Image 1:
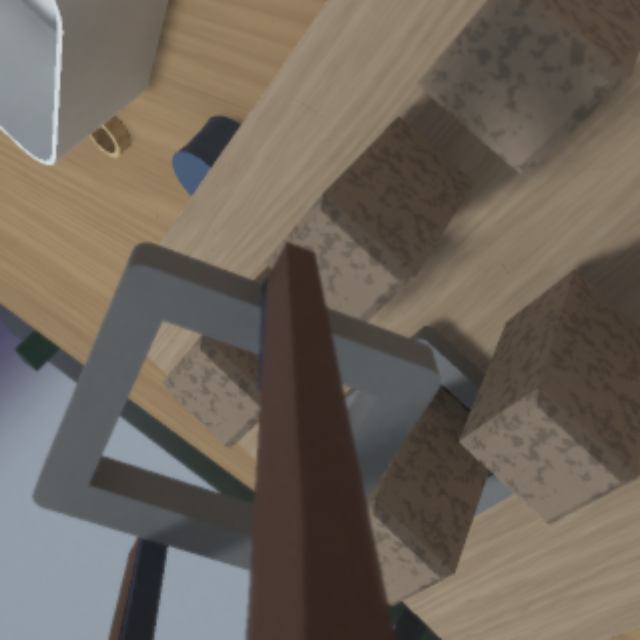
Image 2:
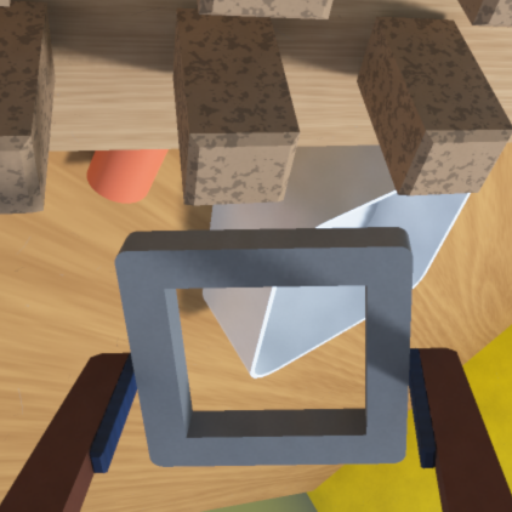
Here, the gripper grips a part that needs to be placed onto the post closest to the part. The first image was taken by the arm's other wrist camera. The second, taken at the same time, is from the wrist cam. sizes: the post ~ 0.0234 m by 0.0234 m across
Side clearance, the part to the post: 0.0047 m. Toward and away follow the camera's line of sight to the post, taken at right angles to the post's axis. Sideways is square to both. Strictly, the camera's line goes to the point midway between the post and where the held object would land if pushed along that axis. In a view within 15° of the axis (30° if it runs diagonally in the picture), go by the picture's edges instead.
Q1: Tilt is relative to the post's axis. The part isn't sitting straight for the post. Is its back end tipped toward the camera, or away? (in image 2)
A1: Toward

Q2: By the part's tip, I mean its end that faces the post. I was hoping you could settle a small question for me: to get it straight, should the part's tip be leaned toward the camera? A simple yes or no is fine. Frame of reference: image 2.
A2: Yes

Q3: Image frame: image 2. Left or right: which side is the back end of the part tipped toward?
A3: Left

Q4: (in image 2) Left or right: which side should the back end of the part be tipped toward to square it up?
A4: Right

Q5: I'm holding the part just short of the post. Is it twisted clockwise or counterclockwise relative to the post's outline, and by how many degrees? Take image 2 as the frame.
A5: Counterclockwise, 10 degrees.

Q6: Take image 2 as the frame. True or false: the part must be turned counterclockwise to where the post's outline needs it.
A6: False

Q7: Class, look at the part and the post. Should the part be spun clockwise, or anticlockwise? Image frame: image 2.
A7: clockwise

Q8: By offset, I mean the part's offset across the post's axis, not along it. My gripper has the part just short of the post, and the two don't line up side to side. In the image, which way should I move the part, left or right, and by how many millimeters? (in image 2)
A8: Left, 1.0 mm

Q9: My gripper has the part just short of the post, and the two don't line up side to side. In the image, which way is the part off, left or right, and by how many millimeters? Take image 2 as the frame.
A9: Right, 1.0 mm

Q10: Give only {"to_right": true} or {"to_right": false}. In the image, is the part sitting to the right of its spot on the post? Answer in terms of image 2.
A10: {"to_right": true}

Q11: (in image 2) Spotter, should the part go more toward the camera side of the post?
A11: No
